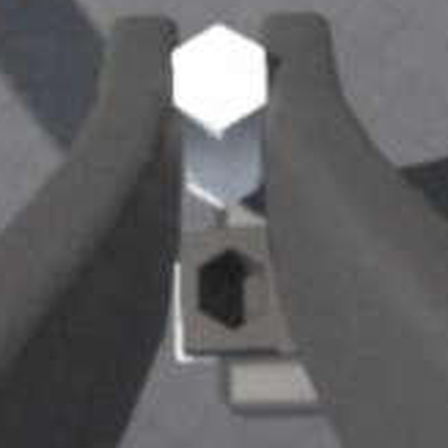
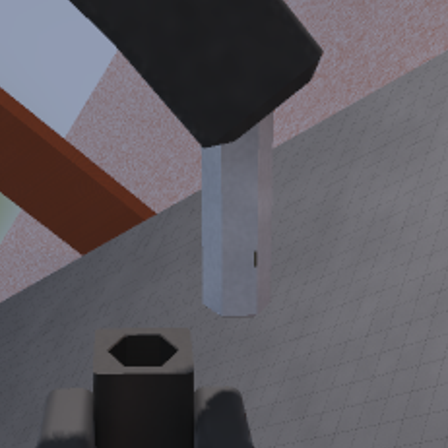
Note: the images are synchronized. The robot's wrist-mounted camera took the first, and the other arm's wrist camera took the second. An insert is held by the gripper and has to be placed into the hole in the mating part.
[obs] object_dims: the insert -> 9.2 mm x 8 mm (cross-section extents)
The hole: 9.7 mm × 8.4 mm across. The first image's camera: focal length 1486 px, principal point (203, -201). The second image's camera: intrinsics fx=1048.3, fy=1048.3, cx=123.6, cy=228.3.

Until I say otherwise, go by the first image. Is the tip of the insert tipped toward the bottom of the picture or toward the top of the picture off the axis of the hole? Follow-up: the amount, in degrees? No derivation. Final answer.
Up, 1°
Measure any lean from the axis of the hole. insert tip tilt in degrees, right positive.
3
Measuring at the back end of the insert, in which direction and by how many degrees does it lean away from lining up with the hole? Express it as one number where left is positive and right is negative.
+3°
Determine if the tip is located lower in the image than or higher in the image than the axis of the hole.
Higher
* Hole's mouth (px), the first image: (232, 288)
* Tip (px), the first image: (222, 169)
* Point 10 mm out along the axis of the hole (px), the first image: (238, 278)
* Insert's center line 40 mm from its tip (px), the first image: (220, 97)
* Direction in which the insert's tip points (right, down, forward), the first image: [0.02, 0.40, 0.92]
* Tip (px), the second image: (236, 305)
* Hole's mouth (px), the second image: (143, 349)
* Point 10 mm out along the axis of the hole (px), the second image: (142, 285)
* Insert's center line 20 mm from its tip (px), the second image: (236, 165)
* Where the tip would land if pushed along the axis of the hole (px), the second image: (235, 343)
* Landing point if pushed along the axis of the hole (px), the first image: (219, 179)
